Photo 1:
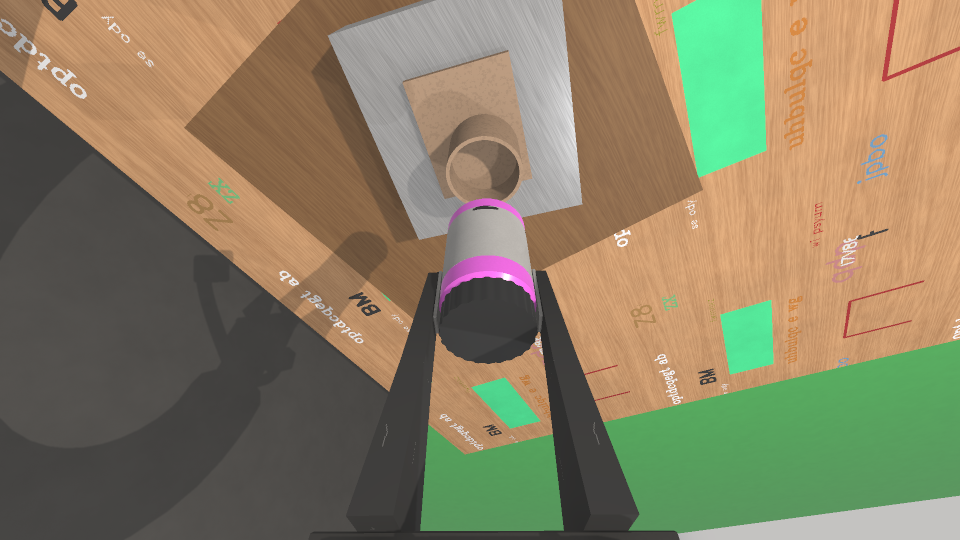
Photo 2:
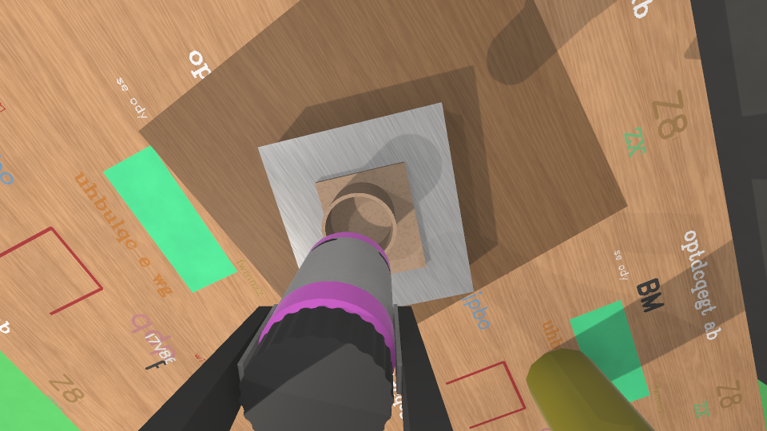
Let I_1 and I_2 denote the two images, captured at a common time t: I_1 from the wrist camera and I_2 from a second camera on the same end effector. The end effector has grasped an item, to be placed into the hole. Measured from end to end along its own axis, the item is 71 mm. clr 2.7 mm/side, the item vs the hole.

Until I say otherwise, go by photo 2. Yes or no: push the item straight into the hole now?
Yes. It's lined up and straight, so push it straight in.

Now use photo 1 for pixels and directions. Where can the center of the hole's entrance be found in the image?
(484, 174)

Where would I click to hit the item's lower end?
(486, 230)

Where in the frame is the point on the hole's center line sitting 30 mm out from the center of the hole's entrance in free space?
(484, 197)

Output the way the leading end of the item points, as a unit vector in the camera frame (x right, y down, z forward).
[0.00, -0.64, 0.76]

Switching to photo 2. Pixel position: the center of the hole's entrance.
(359, 229)

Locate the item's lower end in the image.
(348, 270)

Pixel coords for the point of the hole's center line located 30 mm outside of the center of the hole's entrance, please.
(355, 246)

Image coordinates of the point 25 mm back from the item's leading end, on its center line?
(341, 299)

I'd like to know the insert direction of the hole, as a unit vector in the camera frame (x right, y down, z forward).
[0.00, -0.28, 0.96]

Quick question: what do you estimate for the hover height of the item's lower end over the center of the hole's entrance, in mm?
63

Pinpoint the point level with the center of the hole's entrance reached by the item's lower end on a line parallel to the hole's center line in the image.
(358, 228)

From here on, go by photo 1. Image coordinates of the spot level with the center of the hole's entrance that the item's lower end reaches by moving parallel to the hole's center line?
(485, 175)

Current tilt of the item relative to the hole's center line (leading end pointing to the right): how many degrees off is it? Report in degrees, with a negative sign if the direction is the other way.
0

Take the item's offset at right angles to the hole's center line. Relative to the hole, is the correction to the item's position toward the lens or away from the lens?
Toward the lens

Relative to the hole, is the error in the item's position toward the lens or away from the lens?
Away from the lens
